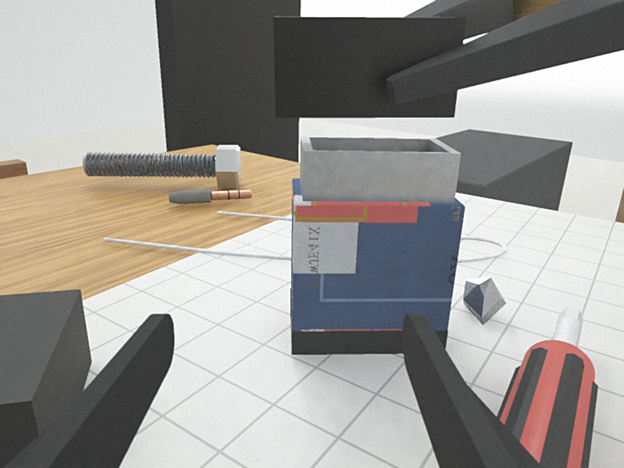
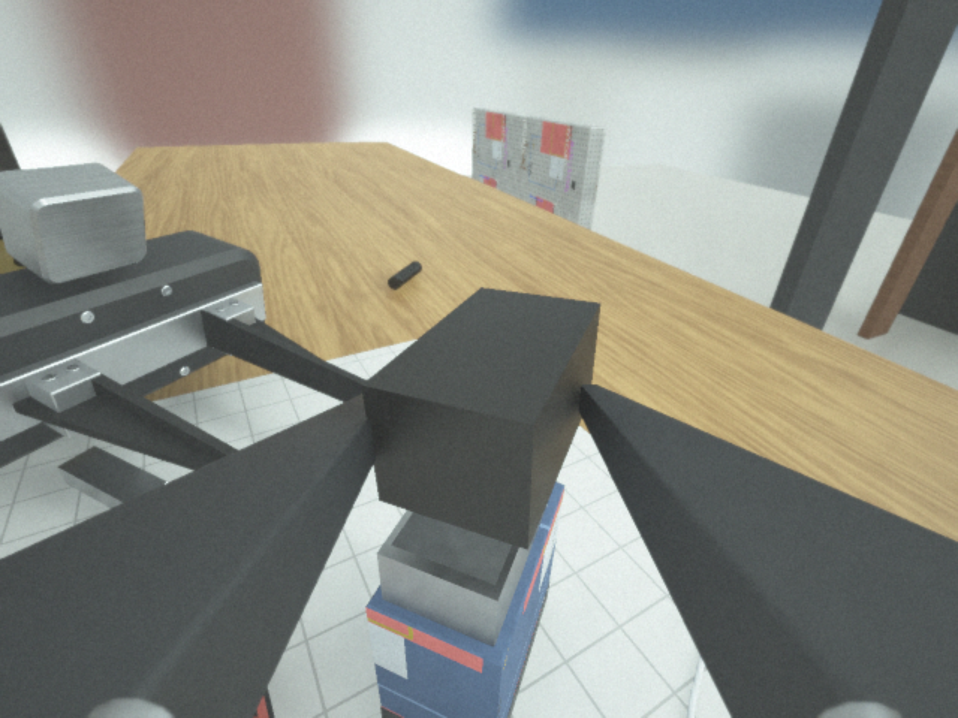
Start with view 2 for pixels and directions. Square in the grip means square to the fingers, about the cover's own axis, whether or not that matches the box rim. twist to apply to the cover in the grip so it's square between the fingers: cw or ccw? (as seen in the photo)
ccw
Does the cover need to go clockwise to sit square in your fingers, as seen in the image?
No
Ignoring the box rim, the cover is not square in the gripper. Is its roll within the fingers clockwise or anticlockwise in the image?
Clockwise
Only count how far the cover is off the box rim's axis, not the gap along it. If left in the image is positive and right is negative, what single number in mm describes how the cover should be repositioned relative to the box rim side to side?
+4.1 mm
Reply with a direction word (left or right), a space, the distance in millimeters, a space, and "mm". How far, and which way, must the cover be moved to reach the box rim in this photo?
left 4.1 mm
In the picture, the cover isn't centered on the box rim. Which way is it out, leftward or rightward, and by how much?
Rightward, 4.1 mm
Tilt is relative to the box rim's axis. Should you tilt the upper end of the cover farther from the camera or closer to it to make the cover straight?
closer
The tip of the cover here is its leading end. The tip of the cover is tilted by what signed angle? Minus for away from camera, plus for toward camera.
+2.4°
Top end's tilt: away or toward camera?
away
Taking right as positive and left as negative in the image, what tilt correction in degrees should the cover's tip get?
-2.6°
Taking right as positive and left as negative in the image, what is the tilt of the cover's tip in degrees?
2.6°
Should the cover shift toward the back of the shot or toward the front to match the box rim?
Toward the front
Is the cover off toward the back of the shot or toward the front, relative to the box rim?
Toward the back
